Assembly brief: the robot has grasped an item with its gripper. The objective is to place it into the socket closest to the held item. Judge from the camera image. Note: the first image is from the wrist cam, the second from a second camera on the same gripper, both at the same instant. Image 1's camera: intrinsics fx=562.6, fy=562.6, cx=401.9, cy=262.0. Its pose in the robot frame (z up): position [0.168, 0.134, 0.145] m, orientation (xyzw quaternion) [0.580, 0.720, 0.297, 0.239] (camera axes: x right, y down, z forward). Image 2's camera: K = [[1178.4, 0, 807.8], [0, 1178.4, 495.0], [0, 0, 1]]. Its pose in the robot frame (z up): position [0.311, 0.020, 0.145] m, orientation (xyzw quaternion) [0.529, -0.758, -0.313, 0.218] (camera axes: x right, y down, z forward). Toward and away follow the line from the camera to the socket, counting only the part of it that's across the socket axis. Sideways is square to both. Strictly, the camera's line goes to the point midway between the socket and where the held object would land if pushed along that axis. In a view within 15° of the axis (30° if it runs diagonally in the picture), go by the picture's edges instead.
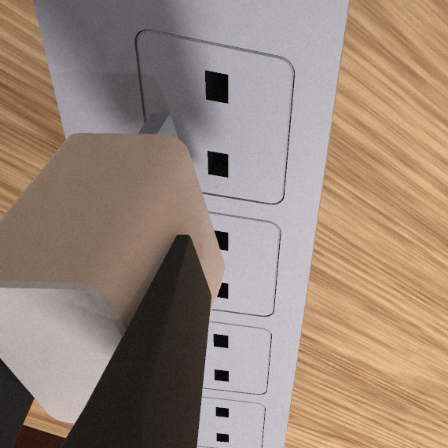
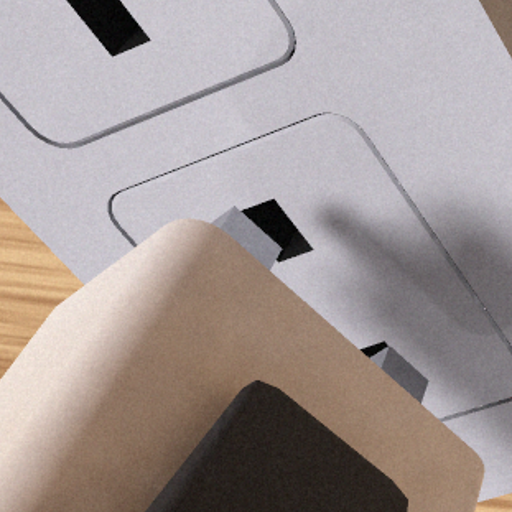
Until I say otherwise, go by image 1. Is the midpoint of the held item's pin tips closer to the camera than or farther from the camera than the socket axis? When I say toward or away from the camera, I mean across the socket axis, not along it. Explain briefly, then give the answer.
Image 1: tip at (179, 165), socket at (217, 128)
Image 2: tip at (326, 304), socket at (333, 303)
Let g be the gap along the axis, d the offset away from image 1's camera, and s the offset to the right in image 1
s ≈ -4.2 mm
In image 1 it looks 11.7 mm out along the axis: 0.58 g + 0.81 d + 0.02 s = 11.7
In image 2 it looks 0.4 mm out along the axis: 0.66 g - 0.63 d + 0.42 s = 0.4
Solving: g = 10.2 mm, d = 7.2 mm
Answer: farther
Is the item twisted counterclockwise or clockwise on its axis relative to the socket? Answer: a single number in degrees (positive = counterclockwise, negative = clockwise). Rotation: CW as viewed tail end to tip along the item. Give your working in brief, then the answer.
Across its tip, its midline runs from (171, 165) to (188, 165)
Matched to the socket, that would run from (171, 163) to (188, 166)
So it's rolled about 12° counterclockwise
Answer: 12
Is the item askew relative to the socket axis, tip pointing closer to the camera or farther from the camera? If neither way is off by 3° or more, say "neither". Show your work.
Tip at (179, 165)
50 mm back along its center line: (90, 332)
If it were straight, that would be at (99, 332)
The difference has a component of 3.1 px farther from the camera
At about 3.25 px/mm, that's 3.1 / 3.25 = 1.0 mm
Its tail end leans asin(1.0 / 50) = 1° that way, so its tip points closer to the camera
Answer: neither
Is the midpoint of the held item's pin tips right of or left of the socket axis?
left
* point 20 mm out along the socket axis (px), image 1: (196, 176)
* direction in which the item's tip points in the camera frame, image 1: [0.03, -0.71, 0.71]
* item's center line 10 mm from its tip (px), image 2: (301, 357)
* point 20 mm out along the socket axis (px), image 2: (282, 407)
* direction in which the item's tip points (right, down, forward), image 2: [-0.03, -0.69, 0.72]
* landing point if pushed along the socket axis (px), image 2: (351, 253)
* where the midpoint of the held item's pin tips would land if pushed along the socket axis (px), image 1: (191, 141)
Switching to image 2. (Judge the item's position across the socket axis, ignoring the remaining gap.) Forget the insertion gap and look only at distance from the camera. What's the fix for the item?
Move it away from the camera.
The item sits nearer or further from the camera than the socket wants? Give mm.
Nearer, 8.3 mm.
